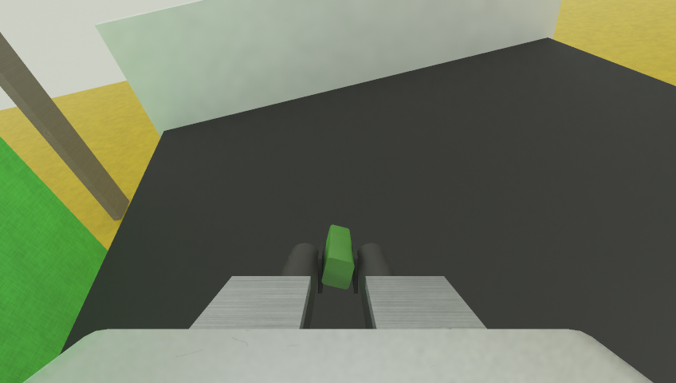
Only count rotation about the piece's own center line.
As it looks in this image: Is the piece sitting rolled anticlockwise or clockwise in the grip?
Clockwise
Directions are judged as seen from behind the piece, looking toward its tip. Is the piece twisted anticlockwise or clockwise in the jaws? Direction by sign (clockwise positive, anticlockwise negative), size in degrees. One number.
14
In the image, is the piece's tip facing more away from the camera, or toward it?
Away
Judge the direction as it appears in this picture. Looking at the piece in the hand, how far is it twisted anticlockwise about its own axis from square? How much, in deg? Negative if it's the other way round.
-14
